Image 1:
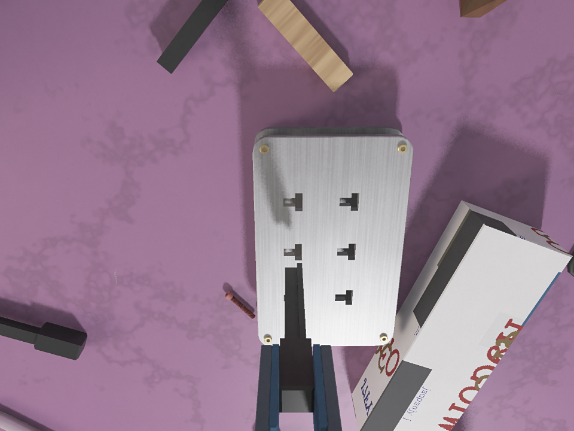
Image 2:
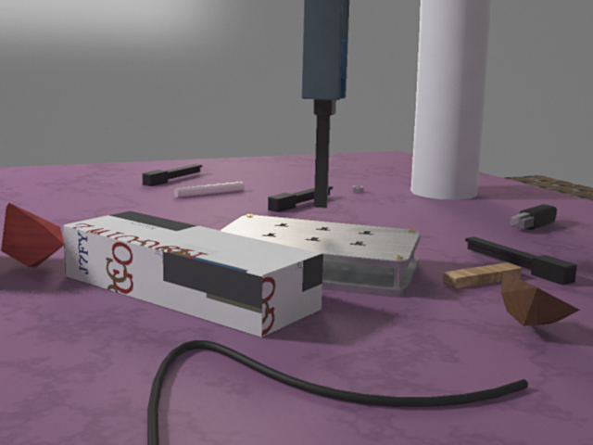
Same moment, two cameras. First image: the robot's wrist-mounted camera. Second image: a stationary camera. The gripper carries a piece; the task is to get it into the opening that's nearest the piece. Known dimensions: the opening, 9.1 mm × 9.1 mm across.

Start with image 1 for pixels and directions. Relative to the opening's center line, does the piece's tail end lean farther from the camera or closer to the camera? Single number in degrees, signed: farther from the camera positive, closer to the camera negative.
+1
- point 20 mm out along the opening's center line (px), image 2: (325, 197)
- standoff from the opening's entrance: 13.9 mm
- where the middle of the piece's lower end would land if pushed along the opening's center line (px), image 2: (320, 228)
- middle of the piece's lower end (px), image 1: (293, 270)
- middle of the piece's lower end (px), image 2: (321, 206)
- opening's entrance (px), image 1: (292, 252)
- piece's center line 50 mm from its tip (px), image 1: (295, 338)
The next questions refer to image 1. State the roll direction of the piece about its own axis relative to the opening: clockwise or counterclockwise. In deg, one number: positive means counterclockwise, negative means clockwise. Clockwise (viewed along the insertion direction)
0
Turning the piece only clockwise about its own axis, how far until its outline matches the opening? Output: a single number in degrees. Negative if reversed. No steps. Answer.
0
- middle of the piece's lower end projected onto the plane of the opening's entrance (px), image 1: (292, 256)
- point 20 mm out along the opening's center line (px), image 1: (294, 272)
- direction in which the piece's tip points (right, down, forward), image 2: [-0.02, 0.98, 0.21]
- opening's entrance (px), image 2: (324, 228)
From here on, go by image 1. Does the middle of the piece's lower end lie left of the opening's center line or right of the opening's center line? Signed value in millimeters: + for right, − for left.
-0.2
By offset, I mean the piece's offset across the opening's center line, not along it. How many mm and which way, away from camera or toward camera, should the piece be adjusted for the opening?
2.1 mm toward the camera.
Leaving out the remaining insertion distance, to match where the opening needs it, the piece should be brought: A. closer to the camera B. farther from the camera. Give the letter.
A
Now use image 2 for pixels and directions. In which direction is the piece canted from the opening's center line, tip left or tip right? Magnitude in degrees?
0 degrees
